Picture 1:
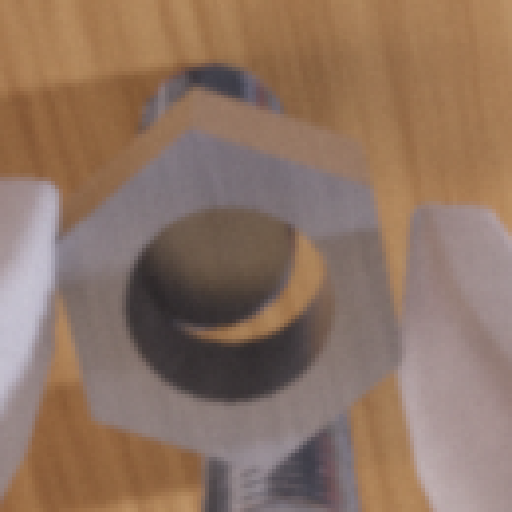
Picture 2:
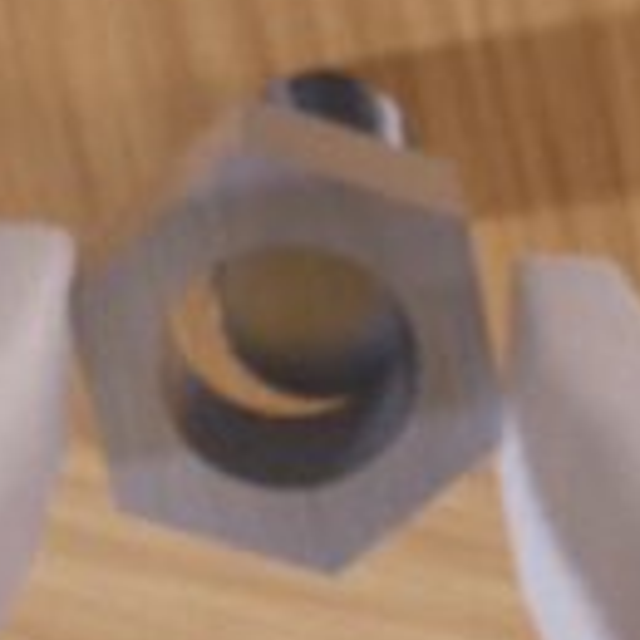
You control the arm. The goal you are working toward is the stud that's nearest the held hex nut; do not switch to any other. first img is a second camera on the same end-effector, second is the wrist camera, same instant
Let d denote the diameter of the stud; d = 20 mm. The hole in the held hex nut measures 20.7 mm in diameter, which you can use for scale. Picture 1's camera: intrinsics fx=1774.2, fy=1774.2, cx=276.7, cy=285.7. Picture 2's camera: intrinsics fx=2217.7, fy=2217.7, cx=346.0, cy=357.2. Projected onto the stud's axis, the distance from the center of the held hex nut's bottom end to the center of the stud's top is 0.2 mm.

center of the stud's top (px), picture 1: (205, 249)
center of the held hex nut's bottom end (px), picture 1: (231, 250)
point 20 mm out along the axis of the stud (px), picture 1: (200, 315)
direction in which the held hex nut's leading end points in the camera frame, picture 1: [-0.01, -0.34, 0.94]
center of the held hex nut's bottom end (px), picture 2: (290, 301)
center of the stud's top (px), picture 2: (322, 301)
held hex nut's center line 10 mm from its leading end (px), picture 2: (289, 340)
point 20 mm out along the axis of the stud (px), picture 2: (323, 384)
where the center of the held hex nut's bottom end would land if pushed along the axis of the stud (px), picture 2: (290, 300)
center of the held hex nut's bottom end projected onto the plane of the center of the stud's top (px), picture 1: (231, 250)
